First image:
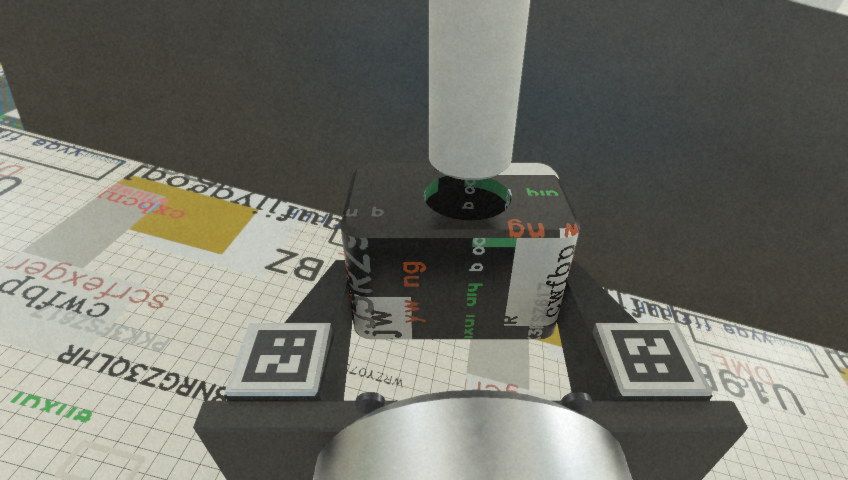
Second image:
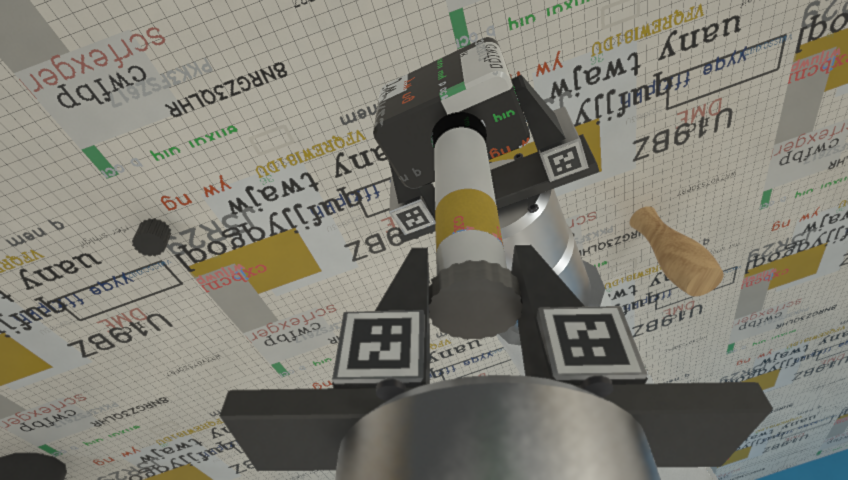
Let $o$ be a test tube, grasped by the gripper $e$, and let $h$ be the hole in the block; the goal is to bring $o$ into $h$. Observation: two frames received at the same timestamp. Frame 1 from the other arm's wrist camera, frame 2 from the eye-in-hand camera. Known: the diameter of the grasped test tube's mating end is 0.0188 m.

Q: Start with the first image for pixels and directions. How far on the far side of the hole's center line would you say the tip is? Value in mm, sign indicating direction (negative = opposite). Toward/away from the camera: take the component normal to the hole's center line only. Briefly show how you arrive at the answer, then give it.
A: The first image: tip at x=469, y=161, hole at x=467, y=195
The second image: tip at x=460, y=149, hole at x=458, y=137
Let g be the gap along the axis, d the offset away from the first image's camera, and s the offset to the right in the first image
s ≈ 0.1 mm
In the first image it looks 7.8 mm out along the axis: 0.85 g + 0.53 d = 7.8
In the second image it looks 4.3 mm out along the axis: 0.5 g - 0.85 d - 0.17 s = 4.3
Solving: g = 9.0 mm, d = 0.2 mm
Answer: 0.2
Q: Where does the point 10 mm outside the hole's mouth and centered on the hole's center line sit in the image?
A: x=469, y=158
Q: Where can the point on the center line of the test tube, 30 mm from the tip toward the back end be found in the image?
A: x=477, y=21
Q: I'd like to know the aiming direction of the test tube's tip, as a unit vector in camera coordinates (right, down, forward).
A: [0.01, 0.80, 0.60]
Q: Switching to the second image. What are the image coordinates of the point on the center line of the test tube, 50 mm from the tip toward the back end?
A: x=468, y=242
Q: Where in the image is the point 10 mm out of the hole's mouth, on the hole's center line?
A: x=460, y=151
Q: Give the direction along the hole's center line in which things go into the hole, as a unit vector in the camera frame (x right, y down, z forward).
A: [0.00, -0.67, 0.74]
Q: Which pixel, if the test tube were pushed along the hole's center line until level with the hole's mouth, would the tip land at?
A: x=458, y=136
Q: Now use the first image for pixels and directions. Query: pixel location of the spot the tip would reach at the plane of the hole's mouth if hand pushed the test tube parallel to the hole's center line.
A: x=467, y=194
